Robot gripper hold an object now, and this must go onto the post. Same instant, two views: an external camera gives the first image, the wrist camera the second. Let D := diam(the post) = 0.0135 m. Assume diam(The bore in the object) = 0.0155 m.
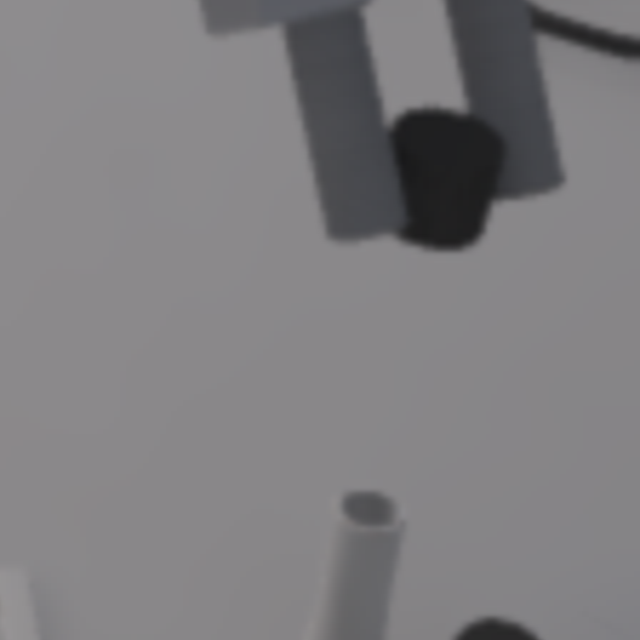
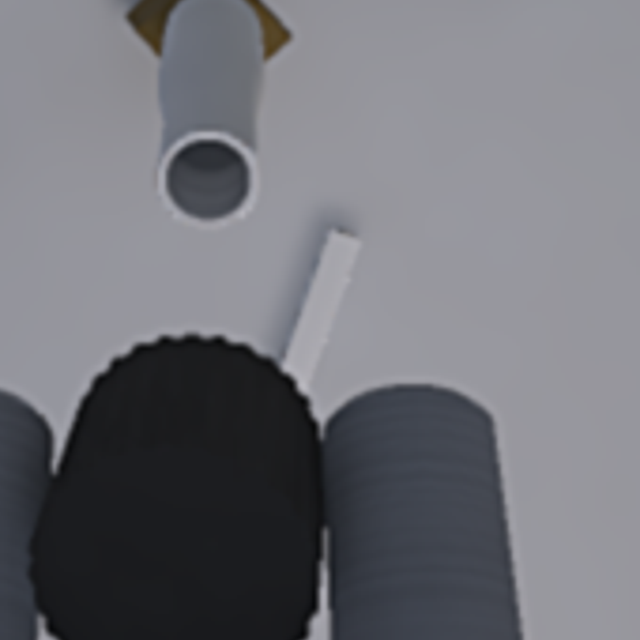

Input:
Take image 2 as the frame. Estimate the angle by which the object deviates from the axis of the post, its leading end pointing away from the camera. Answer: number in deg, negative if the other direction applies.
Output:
0
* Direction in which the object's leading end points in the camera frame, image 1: [-0.16, 0.84, 0.53]
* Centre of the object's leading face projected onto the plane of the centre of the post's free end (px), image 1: [373, 511]
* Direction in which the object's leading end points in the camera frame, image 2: [0.07, -0.24, 0.97]
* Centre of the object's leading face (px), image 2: [196, 448]
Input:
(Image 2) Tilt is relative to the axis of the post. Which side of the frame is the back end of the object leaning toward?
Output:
Left
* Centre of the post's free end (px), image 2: [208, 179]
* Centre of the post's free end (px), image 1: [370, 509]
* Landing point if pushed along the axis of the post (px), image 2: [207, 174]
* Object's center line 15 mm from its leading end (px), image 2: [176, 561]
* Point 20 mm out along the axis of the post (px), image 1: [386, 425]
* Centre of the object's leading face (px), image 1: [427, 219]
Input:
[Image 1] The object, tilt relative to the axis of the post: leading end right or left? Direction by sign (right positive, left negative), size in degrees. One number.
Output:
-3
